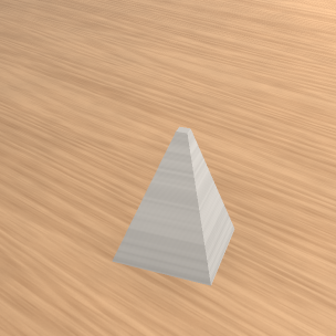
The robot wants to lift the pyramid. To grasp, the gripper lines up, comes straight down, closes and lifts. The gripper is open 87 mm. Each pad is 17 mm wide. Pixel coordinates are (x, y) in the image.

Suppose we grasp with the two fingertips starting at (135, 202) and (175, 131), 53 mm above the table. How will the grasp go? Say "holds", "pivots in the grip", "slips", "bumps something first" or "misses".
holds
